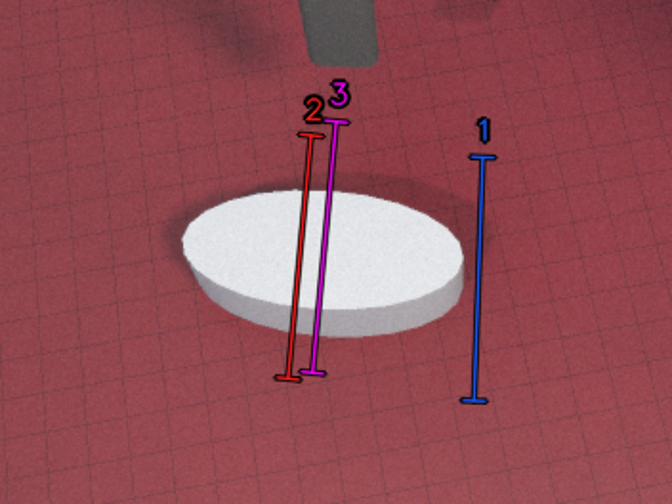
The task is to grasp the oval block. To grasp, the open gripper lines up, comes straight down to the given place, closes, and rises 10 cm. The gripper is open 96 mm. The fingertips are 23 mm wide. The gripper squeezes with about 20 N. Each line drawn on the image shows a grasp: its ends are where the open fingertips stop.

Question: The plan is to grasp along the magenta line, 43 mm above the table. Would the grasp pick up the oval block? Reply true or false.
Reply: false
